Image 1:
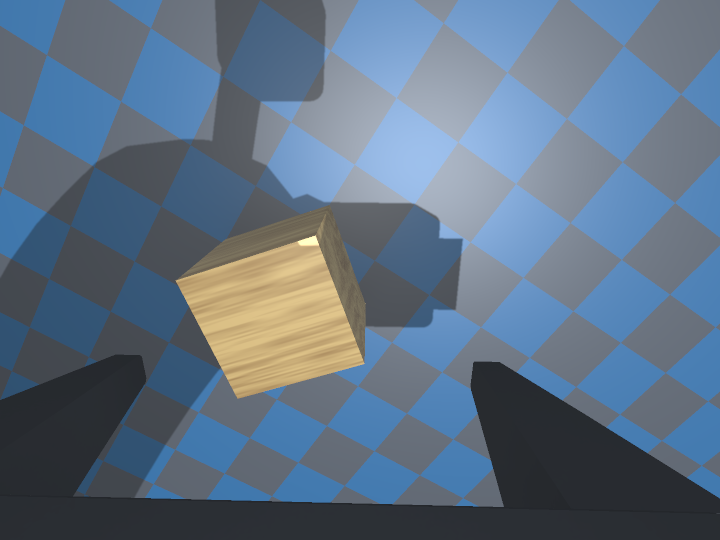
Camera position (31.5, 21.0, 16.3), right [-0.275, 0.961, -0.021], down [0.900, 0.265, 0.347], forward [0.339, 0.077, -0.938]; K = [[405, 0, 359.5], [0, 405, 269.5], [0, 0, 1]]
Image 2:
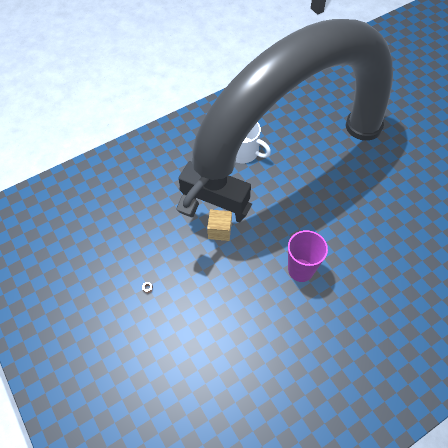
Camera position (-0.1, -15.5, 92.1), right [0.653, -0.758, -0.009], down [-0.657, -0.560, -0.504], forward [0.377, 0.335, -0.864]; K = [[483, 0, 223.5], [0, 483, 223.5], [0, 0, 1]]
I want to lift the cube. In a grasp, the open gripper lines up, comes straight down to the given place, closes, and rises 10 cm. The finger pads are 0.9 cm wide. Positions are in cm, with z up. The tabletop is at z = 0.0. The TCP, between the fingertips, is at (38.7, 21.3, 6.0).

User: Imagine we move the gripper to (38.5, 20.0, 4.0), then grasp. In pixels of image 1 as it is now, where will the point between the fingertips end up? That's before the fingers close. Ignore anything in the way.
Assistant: (282, 321)

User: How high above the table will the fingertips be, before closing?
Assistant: 4.0 cm

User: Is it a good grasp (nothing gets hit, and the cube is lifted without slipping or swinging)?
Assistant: Yes

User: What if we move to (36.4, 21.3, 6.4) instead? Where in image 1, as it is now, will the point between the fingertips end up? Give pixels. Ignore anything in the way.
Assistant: (324, 308)

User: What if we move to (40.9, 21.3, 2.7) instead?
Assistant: (306, 365)

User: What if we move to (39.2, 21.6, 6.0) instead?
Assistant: (315, 387)

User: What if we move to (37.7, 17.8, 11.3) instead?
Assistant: (67, 455)
